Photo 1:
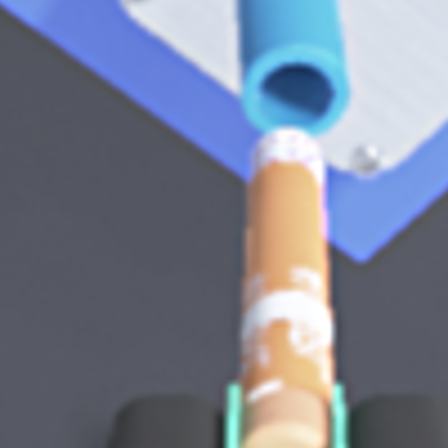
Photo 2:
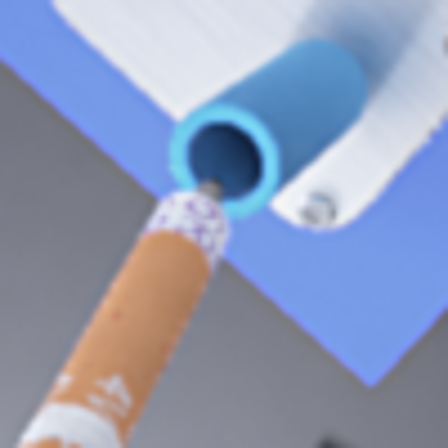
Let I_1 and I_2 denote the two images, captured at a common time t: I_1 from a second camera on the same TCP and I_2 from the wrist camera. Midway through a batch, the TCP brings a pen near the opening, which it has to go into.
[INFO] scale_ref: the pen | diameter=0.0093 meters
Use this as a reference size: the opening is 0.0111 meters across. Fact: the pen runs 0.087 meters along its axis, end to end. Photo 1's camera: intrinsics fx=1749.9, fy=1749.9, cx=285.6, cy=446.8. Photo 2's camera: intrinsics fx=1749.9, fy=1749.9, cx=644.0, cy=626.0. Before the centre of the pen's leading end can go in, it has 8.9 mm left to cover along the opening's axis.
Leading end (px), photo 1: (286, 129)
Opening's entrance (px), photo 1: (295, 96)
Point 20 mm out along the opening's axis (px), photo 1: (303, 178)
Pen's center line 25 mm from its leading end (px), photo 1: (286, 203)
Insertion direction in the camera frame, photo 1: [-0.05, -0.69, 0.72]
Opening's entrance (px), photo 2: (225, 161)
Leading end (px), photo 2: (217, 181)
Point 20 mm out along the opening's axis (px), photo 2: (174, 200)
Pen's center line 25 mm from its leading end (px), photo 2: (165, 277)
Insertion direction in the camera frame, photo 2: [0.11, -0.48, 0.87]
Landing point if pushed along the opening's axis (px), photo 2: (238, 164)
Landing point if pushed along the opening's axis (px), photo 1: (283, 94)
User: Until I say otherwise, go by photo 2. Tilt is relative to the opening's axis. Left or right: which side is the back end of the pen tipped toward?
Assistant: Right
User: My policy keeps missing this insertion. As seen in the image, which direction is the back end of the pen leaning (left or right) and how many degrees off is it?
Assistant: Right, 2 degrees
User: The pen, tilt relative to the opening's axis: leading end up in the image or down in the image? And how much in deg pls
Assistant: Up, 12°
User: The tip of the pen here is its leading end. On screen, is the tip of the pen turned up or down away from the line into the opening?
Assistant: up
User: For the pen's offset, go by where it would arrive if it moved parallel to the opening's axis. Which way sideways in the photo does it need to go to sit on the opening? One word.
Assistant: left
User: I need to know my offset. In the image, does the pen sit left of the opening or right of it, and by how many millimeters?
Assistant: Right of it, 1.8 mm
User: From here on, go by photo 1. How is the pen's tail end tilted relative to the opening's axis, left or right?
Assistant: Left
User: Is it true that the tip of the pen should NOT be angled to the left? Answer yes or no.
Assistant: no
